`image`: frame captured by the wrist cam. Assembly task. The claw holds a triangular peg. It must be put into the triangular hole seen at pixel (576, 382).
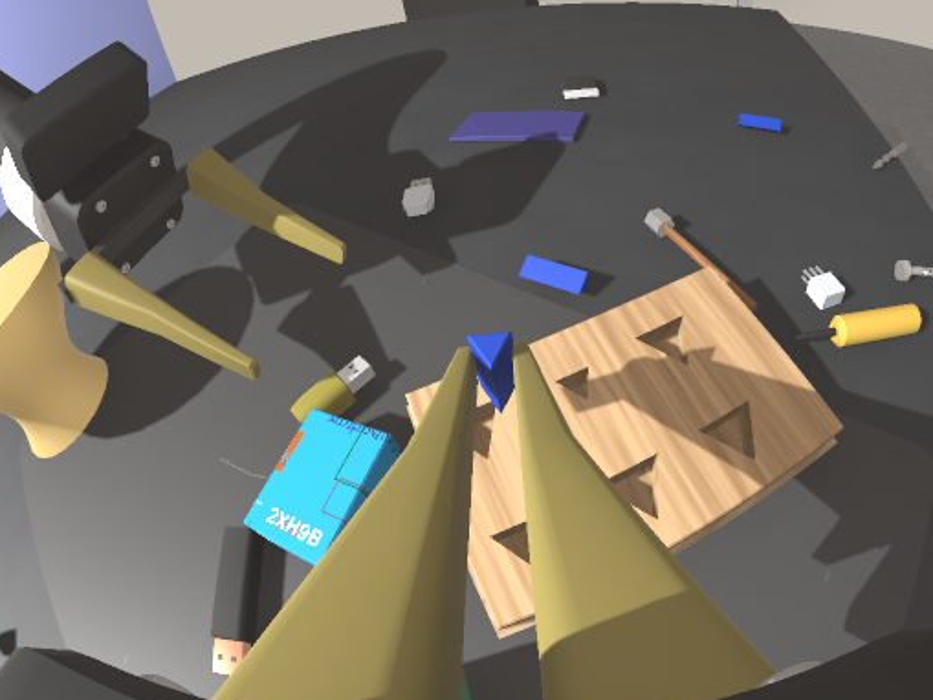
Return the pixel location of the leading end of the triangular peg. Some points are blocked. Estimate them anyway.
(499, 394)

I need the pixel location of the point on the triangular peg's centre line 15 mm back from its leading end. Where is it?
(495, 371)

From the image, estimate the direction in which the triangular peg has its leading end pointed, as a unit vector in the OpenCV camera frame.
[0.03, 0.56, 0.83]

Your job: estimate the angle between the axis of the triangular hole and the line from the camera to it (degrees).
29

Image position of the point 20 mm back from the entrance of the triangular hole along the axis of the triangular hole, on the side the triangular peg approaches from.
(577, 346)

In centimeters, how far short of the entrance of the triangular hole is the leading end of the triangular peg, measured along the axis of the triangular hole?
1.6 cm

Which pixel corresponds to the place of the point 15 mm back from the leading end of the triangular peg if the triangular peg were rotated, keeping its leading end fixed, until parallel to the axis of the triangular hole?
(492, 366)

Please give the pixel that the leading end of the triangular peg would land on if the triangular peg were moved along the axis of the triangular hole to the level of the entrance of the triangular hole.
(506, 418)

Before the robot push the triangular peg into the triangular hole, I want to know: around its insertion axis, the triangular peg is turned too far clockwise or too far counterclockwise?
Too far clockwise

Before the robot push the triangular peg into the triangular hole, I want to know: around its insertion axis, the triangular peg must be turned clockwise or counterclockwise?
Counterclockwise

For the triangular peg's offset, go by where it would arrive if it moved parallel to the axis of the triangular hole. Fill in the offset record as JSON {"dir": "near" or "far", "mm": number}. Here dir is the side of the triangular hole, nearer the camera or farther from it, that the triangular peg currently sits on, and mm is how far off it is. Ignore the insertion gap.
{"dir": "near", "mm": 10}

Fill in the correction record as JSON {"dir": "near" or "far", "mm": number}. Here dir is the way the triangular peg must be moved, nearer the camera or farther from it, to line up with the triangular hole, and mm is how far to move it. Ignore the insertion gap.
{"dir": "far", "mm": 10}

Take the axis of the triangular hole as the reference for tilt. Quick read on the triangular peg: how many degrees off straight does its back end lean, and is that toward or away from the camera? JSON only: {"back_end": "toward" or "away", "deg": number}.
{"back_end": "toward", "deg": 6}

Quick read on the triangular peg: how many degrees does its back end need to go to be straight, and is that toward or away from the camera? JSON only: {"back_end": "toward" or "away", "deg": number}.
{"back_end": "away", "deg": 6}

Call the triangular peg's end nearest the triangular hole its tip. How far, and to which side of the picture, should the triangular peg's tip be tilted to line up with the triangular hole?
2° to the right

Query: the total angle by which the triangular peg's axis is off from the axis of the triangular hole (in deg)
6
